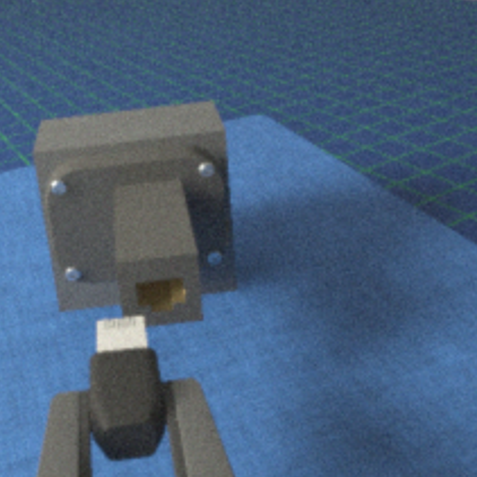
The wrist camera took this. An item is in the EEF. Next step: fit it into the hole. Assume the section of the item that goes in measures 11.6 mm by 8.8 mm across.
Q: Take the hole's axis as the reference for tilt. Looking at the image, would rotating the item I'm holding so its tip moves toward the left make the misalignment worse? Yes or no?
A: Yes
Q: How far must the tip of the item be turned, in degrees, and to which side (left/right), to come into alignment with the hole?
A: 2 degrees, right
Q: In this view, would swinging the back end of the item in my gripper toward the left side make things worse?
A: No
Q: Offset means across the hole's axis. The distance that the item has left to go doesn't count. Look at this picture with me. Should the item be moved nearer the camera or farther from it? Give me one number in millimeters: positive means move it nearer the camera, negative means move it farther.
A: +6.0 mm
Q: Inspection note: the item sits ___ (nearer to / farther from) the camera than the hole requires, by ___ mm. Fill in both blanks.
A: Farther from, 6.0 mm
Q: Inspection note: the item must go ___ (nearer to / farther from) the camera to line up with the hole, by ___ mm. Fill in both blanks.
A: Nearer to, 6.0 mm
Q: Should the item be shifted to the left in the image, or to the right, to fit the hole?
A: It should be shifted to the right.
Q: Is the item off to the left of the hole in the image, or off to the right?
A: It's off to the left.
